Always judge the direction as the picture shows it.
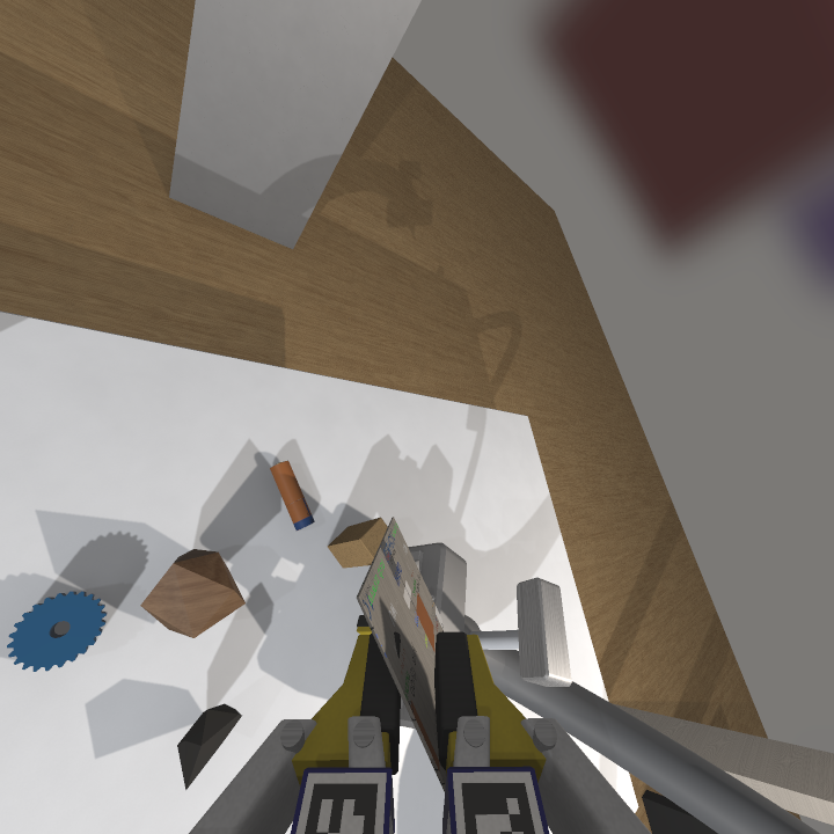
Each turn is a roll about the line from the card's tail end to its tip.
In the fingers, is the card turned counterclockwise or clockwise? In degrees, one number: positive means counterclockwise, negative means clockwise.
26
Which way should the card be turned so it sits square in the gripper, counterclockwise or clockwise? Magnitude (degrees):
Clockwise, 26°
